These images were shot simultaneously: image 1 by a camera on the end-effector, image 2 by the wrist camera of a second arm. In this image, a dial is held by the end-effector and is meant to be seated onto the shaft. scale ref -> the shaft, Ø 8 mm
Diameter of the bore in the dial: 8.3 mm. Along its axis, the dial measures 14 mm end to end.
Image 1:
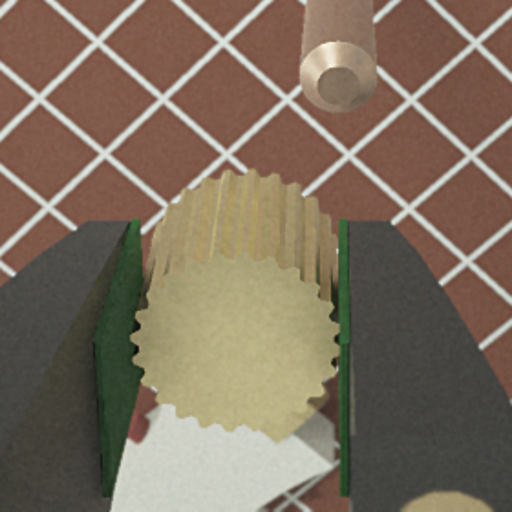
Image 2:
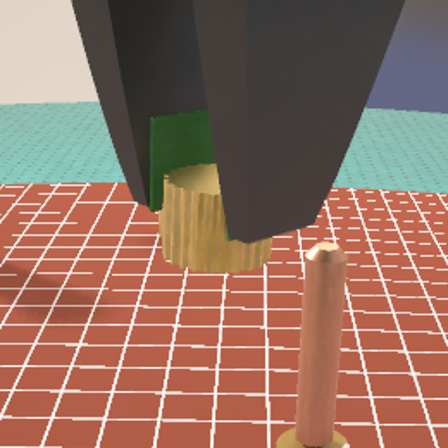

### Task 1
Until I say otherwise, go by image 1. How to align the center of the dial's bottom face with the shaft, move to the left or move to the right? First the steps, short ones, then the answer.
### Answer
Leading end at (245, 252), shaft at (338, 85)
Gap along the axis ≈ 0.5 mm
Pushed straight on, it lands at (245, 248)
Its miss has a component of 77.9 px to the left
Scale that way ≈ 9.7 px/mm
Offset = 77.9 / 9.7 = 8.0 mm
Final answer: Right
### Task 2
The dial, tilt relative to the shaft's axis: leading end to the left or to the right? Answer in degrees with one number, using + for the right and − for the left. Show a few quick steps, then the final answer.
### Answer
Leading end at (245, 252)
10 mm back along its center line: (239, 316)
If it were straight, that would be at (235, 317)
The difference has a component of 3.4 px to the right
At about 10.44 px/mm, that's 3.4 / 10.44 = 0.3 mm
Its rear end leans asin(0.3 / 10) = 2° that way, so its leading end points to the left
Final answer: -2
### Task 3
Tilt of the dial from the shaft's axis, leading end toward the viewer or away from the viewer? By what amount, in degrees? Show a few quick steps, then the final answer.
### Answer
If it were straight, the dial would be seen about 36° from end-on
It's seen about 35° from end-on
Its rear end leans 36 - 35 = 1° toward the viewer, so its leading end points away from the viewer
Final answer: 1° away
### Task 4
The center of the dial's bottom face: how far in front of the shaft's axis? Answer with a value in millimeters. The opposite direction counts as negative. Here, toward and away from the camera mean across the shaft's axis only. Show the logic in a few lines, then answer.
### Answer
Image 1: leading end at (245, 252), shaft at (338, 85)
Image 2: leading end at (216, 252), shaft at (327, 246)
Let g be the gap along the axis, d the offset away from image 1's camera, and s the offset to the right in image 1
s ≈ -8.0 mm
In image 1 it looks 17.2 mm out along the axis: 0.47 g + 0.88 d + 0.07 s = 17.2
In image 2 it looks -2.4 mm out along the axis: 0.94 g - 0.24 d - 0.24 s = -2.4
Solving: g = 0.5 mm, d = 19.9 mm
Final answer: -19.9
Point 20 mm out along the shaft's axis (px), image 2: (334, 142)
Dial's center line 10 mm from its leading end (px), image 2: (219, 199)
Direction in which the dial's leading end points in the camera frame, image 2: [-0.10, 0.84, 0.53]
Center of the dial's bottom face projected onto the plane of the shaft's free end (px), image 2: (216, 255)
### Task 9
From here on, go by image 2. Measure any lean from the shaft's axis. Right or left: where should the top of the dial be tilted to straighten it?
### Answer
left
